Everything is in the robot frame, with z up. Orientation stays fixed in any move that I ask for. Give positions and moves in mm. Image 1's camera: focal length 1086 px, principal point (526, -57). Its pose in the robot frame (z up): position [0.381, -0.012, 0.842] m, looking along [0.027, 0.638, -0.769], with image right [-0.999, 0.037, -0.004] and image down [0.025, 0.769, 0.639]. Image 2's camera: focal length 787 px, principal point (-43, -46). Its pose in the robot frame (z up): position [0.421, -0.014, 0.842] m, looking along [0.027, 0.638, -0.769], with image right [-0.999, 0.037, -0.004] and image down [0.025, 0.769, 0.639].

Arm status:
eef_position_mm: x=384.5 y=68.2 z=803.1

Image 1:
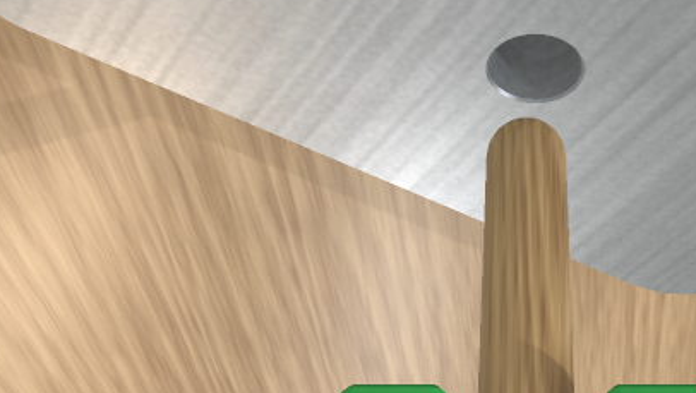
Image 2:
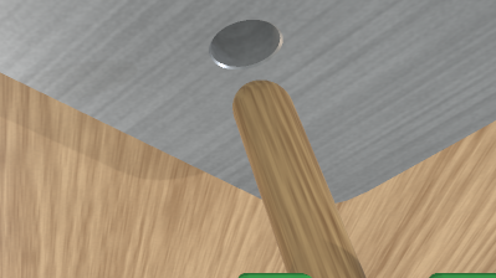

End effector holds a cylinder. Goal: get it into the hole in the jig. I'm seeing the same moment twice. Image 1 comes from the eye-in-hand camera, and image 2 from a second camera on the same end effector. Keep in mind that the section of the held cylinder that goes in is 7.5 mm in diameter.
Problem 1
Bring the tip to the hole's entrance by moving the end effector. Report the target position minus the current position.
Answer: x=-0.9 y=0.0 z=-7.7

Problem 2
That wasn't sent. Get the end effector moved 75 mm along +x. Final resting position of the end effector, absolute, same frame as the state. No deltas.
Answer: x=459.5 y=68.2 z=803.1
